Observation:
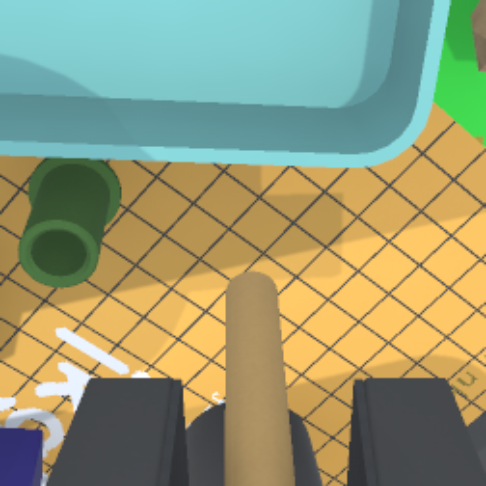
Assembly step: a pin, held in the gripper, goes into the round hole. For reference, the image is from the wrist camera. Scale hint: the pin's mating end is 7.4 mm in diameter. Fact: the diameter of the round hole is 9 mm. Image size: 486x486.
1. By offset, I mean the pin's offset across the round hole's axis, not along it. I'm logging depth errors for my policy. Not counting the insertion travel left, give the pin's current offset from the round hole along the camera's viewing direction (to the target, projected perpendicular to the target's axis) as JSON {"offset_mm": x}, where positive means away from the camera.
{"offset_mm": -9.5}
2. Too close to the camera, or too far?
Too close.
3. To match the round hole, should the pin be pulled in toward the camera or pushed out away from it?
Pushed out
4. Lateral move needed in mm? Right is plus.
-29.8 mm
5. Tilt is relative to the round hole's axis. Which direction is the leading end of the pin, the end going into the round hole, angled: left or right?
right
